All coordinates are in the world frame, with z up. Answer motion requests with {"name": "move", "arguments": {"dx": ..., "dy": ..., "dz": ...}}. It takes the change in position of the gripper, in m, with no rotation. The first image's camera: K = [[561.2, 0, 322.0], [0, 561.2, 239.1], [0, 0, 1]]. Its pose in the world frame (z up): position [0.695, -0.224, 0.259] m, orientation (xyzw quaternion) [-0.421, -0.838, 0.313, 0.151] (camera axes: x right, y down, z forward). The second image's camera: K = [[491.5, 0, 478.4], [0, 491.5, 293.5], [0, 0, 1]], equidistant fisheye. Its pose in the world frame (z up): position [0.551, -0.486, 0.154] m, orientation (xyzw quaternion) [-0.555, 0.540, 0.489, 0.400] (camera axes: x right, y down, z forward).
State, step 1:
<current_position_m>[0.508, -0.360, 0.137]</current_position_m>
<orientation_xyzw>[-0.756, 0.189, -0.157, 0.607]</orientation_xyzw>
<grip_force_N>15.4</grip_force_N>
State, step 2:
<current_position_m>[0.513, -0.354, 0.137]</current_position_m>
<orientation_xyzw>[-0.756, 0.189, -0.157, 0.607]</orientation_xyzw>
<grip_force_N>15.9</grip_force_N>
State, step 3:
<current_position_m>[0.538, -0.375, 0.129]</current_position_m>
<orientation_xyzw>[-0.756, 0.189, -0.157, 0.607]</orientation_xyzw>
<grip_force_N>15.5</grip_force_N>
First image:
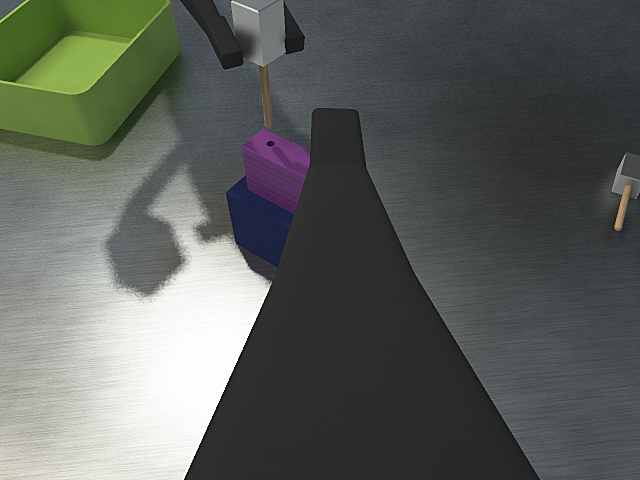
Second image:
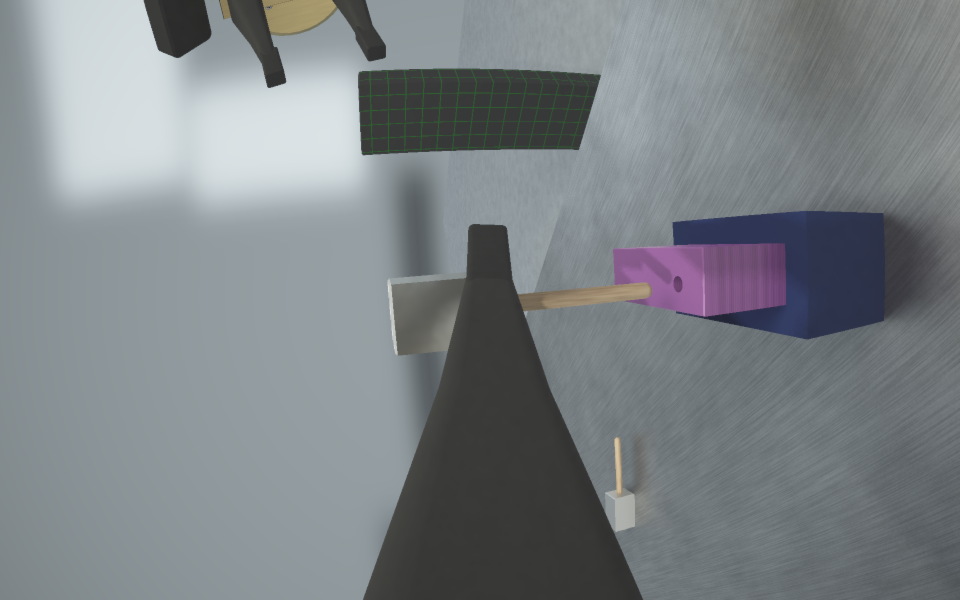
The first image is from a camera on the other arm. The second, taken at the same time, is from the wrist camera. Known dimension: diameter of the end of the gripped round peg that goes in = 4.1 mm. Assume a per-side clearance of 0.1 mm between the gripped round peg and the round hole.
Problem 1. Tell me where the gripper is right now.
[0.538, -0.375, 0.129]
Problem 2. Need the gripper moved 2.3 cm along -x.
{"name": "move", "arguments": {"dx": -0.023, "dy": 0.000, "dz": 0.000}}
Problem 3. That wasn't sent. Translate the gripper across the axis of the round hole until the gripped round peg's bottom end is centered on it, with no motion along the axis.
{"name": "move", "arguments": {"dx": 0.001, "dy": 0.001, "dz": 0.000}}
